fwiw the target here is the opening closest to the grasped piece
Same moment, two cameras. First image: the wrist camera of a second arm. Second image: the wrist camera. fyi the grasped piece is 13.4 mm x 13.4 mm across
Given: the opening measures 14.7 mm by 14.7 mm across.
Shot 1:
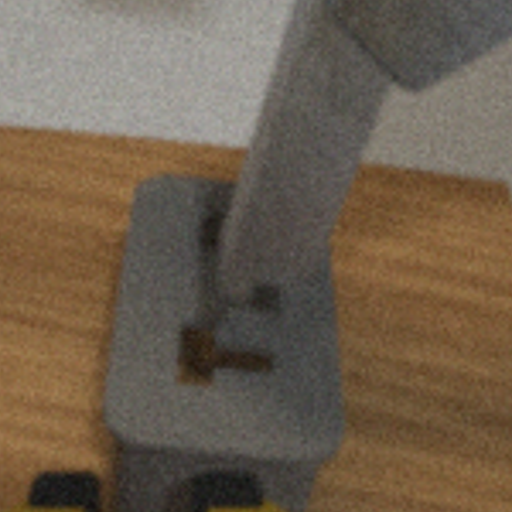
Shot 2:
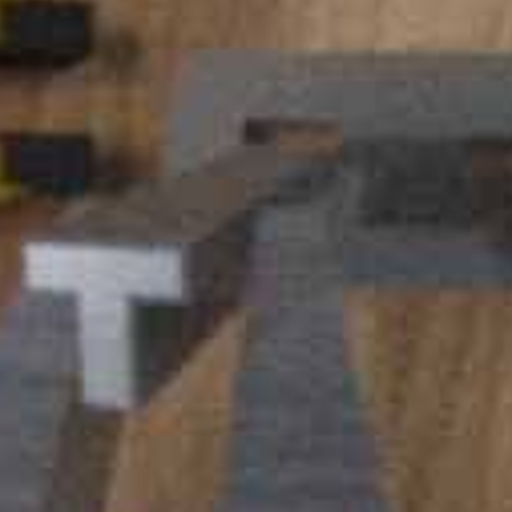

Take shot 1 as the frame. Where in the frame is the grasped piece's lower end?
[262, 275]

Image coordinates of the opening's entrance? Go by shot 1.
[225, 355]

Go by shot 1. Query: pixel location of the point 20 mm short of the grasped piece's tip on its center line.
[301, 169]

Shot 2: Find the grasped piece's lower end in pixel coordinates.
[289, 194]

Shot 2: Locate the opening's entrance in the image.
[289, 167]

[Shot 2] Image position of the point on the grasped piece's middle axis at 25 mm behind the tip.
[249, 223]

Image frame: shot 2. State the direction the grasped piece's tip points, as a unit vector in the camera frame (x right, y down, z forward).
[0.09, 0.01, 1.00]

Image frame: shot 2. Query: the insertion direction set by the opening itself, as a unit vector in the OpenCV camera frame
[0.06, 0.13, 0.99]

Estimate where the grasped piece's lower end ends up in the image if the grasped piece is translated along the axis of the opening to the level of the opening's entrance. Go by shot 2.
[304, 192]

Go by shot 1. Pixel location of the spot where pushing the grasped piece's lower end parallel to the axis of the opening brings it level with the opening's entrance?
[249, 347]

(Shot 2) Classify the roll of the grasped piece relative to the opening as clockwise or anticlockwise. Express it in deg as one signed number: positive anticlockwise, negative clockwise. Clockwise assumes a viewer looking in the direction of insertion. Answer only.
0

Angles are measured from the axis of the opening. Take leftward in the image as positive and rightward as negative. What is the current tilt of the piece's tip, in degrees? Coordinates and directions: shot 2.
-2°

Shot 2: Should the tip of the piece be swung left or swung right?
It should be swung left.

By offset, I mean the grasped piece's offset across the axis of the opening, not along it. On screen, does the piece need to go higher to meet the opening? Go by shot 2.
Yes

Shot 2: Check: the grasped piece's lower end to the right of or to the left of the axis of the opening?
Right

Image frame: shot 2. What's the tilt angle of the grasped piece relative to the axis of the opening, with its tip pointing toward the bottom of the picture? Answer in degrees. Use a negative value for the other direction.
-7

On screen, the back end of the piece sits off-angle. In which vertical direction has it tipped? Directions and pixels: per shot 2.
Down

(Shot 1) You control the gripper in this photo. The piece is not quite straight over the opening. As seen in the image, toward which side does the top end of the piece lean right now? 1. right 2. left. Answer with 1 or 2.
1

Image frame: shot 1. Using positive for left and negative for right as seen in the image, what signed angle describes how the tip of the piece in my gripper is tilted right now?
7°

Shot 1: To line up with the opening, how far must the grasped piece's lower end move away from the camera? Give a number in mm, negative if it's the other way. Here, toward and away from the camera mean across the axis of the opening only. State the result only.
-2.7
